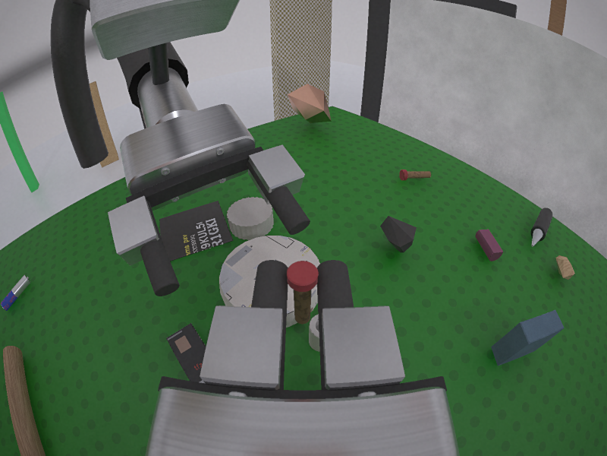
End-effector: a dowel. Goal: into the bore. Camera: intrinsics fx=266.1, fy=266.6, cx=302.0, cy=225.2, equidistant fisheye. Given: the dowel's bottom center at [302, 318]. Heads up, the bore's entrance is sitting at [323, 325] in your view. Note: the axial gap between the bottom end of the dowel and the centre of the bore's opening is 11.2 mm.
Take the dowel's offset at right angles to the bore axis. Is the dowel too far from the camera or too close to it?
Too close to the camera, by 2.2 mm.

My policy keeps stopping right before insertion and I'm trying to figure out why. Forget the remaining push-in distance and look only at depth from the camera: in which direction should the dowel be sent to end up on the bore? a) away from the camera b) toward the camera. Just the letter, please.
a

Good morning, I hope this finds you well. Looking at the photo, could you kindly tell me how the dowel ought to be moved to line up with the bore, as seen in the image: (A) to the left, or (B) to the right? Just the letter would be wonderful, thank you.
B

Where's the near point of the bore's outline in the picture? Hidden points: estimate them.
[323, 332]

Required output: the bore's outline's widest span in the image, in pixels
16 px

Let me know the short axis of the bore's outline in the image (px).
14 px

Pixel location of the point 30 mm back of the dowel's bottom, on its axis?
[302, 284]

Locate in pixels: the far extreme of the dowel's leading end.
[302, 313]

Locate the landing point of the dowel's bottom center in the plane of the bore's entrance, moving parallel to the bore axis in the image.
[302, 327]
